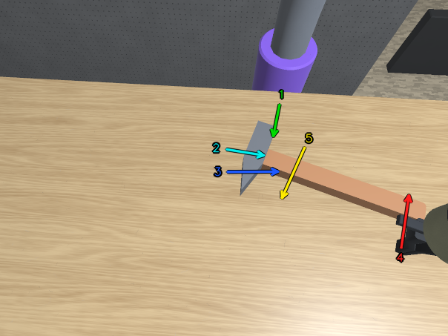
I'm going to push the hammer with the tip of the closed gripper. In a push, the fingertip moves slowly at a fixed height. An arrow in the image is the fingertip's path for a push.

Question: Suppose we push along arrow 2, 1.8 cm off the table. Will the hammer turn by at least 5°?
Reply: No.
